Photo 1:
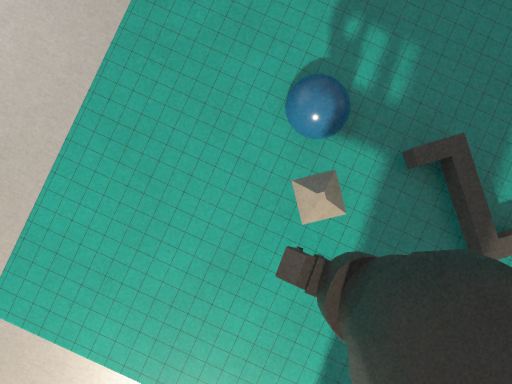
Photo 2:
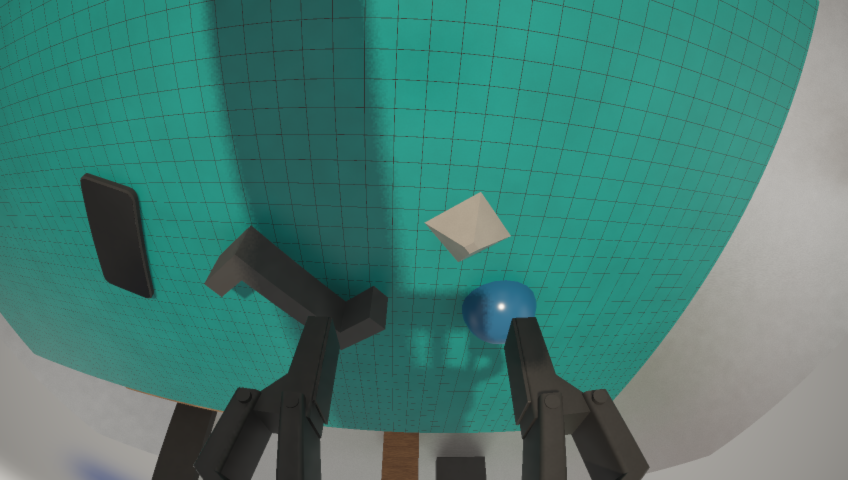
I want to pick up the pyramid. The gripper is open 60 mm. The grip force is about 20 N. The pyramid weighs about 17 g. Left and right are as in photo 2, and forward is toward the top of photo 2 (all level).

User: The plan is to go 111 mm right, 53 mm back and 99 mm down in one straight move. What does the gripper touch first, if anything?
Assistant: Nothing
